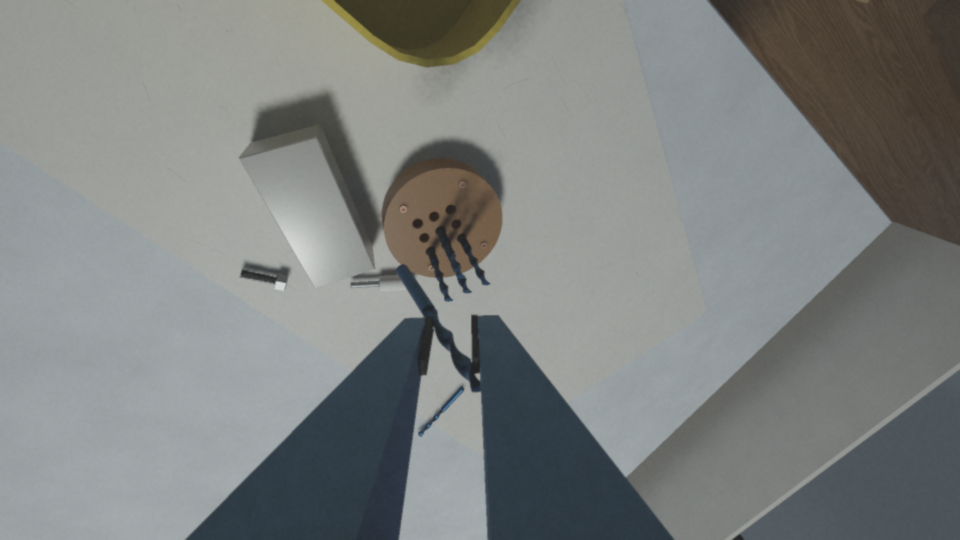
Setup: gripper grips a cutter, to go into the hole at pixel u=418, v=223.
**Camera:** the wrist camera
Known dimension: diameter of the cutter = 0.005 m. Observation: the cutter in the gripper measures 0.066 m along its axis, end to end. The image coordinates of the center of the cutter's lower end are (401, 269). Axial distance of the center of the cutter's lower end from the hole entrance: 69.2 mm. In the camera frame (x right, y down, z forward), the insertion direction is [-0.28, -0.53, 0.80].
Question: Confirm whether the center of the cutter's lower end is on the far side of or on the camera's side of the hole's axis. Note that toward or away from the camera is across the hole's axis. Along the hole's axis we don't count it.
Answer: camera's side
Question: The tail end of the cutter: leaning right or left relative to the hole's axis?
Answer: right
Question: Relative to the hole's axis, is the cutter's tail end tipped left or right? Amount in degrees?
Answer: 11° right
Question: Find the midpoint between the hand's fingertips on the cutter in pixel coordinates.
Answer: (452, 322)
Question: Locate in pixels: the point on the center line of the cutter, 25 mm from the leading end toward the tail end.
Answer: (424, 303)
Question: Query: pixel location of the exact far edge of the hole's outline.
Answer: (419, 228)
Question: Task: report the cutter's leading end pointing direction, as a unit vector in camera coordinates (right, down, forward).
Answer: [-0.47, -0.48, 0.74]
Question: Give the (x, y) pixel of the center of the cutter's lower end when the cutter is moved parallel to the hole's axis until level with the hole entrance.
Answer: (386, 202)
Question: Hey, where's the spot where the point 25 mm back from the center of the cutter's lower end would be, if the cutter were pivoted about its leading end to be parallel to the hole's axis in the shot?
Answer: (410, 307)
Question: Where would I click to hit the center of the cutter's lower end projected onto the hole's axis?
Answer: (442, 293)
